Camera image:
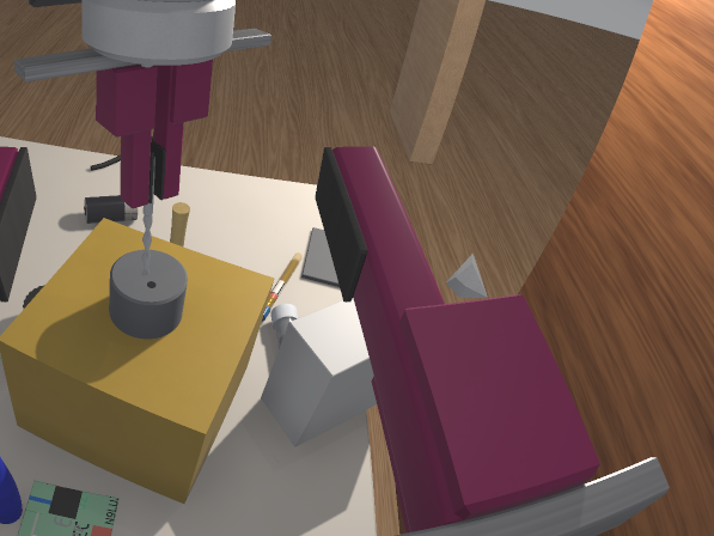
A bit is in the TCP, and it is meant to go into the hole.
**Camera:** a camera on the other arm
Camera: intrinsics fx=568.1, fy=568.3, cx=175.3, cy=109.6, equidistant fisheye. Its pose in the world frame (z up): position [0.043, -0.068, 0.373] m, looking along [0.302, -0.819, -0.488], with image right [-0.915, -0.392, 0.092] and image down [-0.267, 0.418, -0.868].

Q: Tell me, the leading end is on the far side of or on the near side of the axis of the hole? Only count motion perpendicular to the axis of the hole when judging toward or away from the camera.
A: Near side
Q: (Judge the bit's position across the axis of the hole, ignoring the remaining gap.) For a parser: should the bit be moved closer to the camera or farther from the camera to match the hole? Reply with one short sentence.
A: It should be moved farther from the camera.
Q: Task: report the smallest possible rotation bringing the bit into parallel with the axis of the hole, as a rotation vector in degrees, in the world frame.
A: [-5, -4, 0]
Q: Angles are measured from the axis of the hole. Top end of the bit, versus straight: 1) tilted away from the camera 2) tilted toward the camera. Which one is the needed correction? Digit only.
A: 2
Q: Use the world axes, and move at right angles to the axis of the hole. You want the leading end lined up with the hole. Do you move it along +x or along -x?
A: -x
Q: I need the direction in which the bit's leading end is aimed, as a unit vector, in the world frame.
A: [-0.08, 0.09, -0.99]
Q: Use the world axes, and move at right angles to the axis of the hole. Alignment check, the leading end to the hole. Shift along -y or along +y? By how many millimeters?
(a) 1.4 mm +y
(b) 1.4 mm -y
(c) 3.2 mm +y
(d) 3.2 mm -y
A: d
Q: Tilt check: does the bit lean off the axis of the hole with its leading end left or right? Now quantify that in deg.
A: 2° right
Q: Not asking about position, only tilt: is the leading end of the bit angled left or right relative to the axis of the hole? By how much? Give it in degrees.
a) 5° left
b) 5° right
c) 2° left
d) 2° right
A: d
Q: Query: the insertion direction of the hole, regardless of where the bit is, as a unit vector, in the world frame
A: [0.00, 0.00, -1.00]
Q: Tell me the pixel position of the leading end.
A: (145, 274)
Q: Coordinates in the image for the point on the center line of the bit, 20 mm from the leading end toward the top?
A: (146, 244)
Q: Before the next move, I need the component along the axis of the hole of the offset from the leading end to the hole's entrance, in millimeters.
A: 10.2
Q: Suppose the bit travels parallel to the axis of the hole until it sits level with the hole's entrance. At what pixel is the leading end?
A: (144, 286)
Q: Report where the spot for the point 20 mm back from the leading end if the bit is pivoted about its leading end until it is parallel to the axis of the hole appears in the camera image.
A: (147, 247)
